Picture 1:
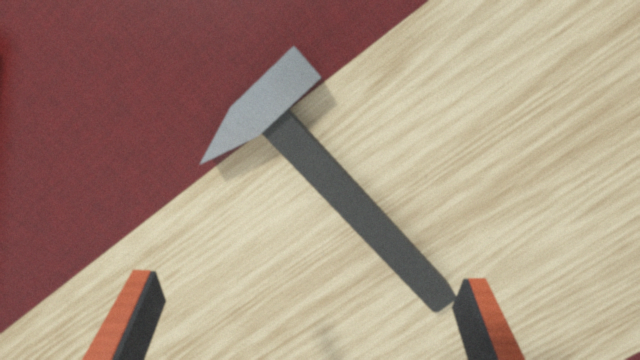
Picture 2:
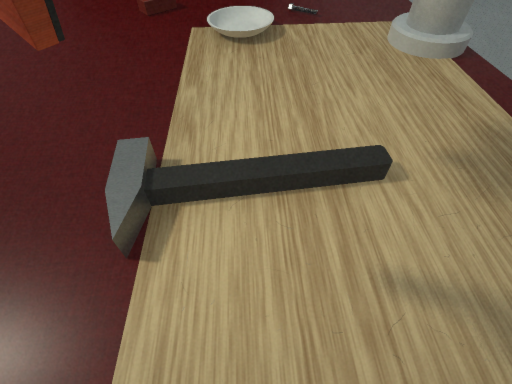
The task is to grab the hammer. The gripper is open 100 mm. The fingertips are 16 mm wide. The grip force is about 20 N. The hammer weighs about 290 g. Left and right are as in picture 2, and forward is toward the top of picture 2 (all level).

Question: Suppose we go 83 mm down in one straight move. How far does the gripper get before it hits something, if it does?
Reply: All the way
